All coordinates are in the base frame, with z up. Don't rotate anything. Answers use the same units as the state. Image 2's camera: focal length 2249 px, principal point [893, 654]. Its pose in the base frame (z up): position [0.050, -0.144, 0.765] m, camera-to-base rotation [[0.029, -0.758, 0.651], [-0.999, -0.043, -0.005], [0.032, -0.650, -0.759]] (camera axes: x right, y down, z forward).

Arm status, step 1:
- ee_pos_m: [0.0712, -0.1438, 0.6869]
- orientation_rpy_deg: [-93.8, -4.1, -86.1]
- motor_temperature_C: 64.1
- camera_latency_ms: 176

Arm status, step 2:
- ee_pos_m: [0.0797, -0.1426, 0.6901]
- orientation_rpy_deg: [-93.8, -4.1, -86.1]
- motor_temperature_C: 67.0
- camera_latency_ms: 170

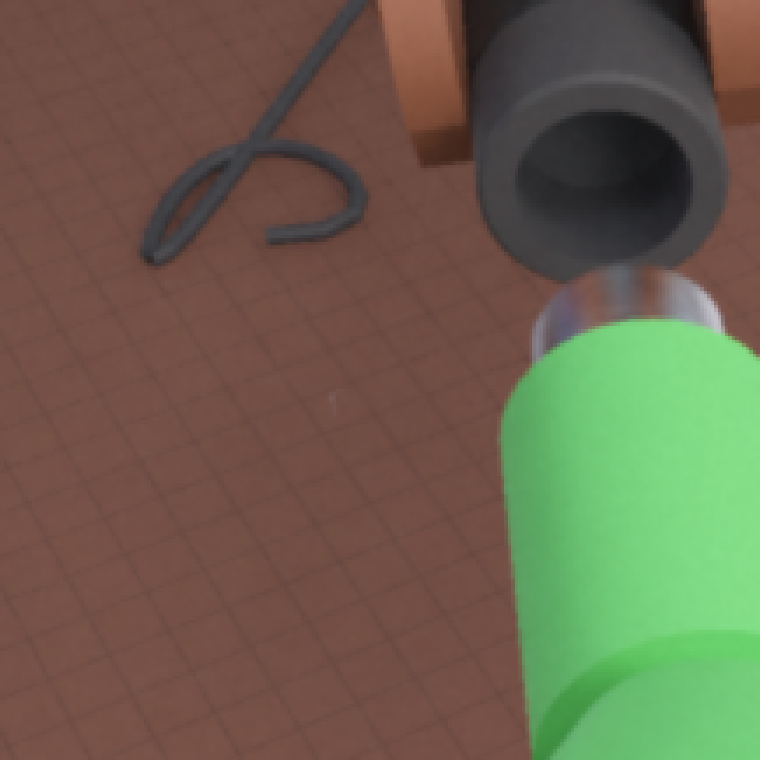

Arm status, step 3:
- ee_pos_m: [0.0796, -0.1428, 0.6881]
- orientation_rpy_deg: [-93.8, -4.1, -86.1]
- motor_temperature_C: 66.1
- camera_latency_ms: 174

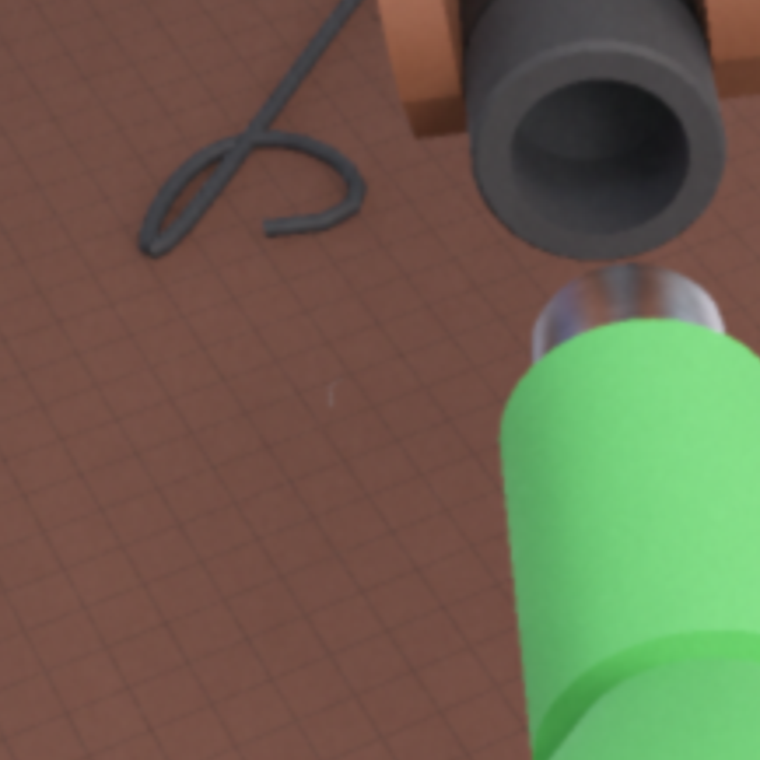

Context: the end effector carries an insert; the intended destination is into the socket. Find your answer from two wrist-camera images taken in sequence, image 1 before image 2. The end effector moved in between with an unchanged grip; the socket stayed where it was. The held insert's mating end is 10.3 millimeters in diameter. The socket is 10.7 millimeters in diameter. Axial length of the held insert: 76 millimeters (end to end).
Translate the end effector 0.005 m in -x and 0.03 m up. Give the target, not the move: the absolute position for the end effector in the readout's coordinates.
[0.0746, -0.1428, 0.7181]
